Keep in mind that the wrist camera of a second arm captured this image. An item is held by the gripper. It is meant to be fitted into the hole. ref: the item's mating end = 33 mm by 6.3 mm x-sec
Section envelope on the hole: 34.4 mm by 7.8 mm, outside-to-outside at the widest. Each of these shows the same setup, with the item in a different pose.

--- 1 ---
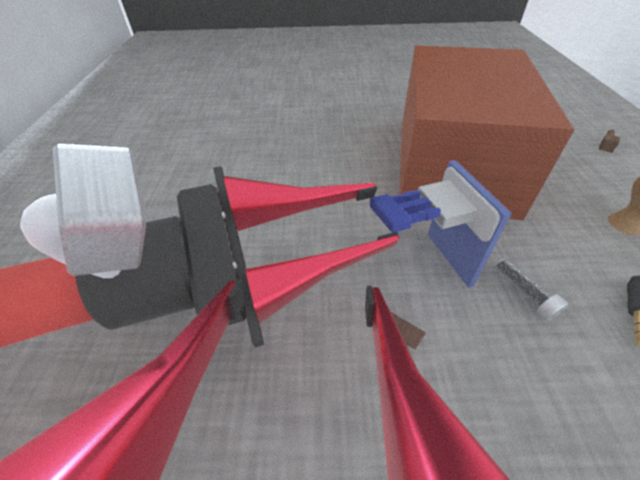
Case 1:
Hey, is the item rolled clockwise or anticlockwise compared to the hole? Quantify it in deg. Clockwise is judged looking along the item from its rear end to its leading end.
10.4° anticlockwise
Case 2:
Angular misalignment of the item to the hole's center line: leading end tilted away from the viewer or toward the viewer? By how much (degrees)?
0.0°
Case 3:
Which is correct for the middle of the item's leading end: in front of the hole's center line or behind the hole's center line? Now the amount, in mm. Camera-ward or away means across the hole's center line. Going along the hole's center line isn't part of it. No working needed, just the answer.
5.6 mm in front
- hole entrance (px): (430, 207)

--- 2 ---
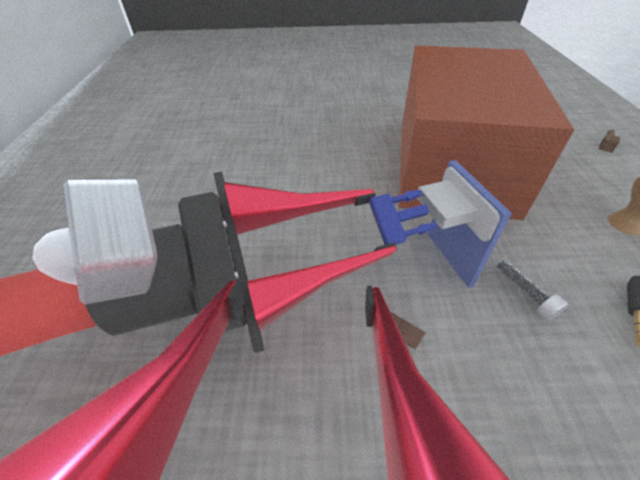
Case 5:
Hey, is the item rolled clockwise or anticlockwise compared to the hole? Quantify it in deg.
26.3° clockwise
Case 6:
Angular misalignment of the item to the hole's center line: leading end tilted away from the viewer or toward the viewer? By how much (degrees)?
3.9° toward
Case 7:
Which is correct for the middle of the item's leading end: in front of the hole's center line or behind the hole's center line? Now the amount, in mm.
2.8 mm in front
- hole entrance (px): (430, 207)

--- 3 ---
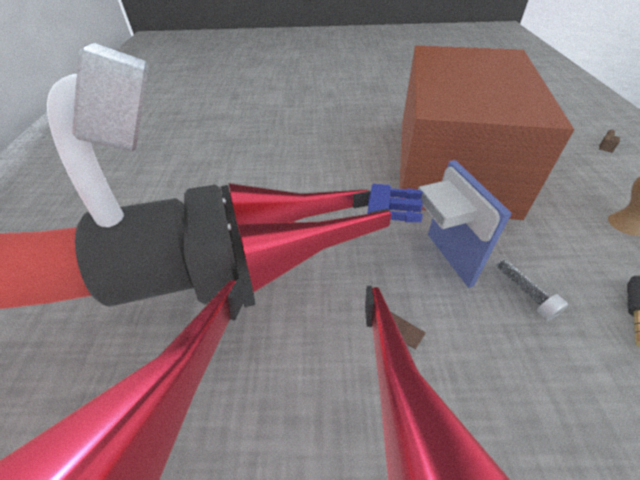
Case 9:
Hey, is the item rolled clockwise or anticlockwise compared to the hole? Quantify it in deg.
1.9° anticlockwise
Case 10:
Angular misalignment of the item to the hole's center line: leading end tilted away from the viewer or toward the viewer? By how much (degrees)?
22.7° toward
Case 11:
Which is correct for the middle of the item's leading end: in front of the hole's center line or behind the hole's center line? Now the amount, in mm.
2.1 mm in front
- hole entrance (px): (430, 207)
